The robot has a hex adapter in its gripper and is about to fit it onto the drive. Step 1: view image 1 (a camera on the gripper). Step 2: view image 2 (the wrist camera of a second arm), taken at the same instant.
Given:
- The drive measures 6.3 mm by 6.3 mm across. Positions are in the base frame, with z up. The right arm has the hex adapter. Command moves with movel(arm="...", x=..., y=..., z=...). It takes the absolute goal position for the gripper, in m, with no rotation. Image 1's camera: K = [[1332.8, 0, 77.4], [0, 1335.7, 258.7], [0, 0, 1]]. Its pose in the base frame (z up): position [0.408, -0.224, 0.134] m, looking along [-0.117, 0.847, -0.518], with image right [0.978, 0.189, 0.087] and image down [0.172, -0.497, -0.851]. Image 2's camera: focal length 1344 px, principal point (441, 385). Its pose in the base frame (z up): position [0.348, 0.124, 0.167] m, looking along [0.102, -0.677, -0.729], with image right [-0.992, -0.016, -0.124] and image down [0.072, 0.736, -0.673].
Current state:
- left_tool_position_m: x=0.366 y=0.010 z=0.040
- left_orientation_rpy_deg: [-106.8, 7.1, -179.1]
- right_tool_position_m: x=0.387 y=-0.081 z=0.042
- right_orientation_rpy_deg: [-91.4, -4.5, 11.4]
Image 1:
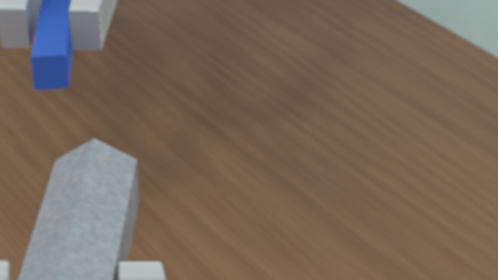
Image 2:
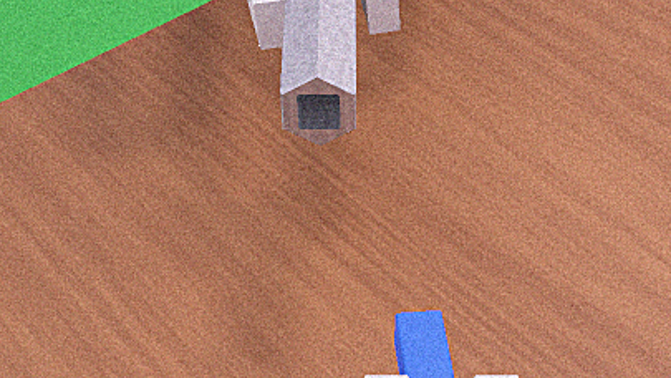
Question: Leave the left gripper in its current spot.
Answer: movel(arm="left", x=0.366, y=0.010, z=0.040)

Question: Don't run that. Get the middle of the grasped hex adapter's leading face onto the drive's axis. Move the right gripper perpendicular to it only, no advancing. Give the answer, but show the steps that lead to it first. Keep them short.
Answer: Now at x=0.387 y=-0.081 z=0.042
Move by x=-0.009 y=-0.001 z=-0.004
x: 0.387 - 0.009 = 0.378
y: -0.081 - 0.001 = -0.082
z: 0.042 - 0.004 = 0.038
Answer: movel(arm="right", x=0.378, y=-0.082, z=0.038)
